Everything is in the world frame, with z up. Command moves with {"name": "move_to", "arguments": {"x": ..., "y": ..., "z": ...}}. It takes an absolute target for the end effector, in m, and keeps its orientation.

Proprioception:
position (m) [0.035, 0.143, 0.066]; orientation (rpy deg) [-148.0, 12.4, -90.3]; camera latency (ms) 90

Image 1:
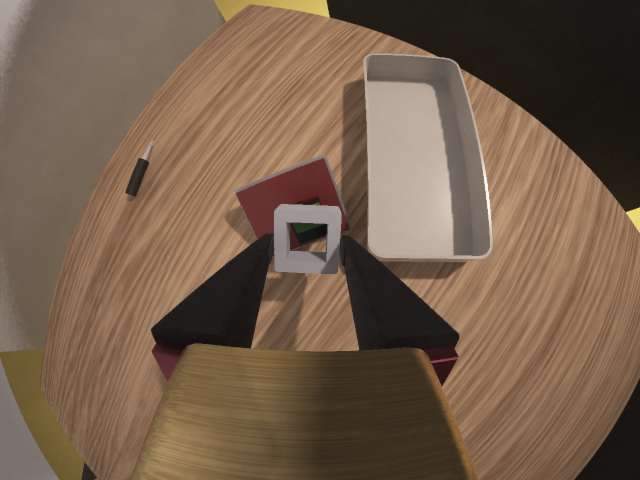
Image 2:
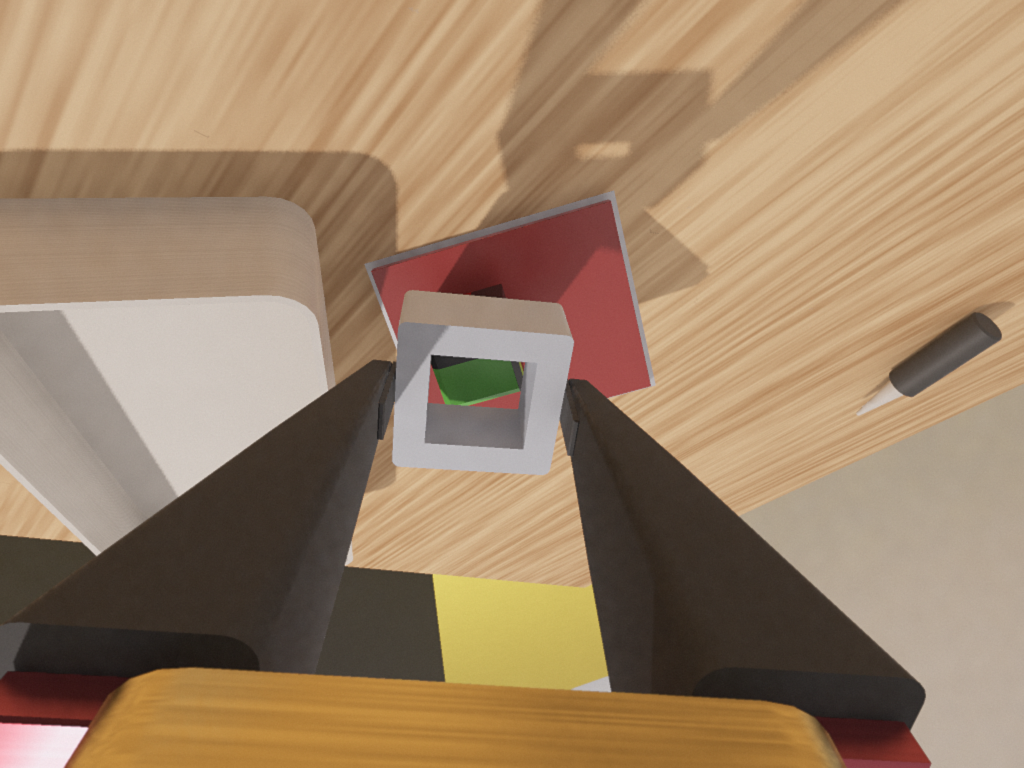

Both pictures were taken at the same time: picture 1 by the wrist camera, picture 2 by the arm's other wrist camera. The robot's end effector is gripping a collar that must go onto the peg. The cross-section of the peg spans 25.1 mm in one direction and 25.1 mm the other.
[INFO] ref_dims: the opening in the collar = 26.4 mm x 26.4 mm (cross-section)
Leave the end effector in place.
{"name": "move_to", "arguments": {"x": 0.035, "y": 0.143, "z": 0.066}}
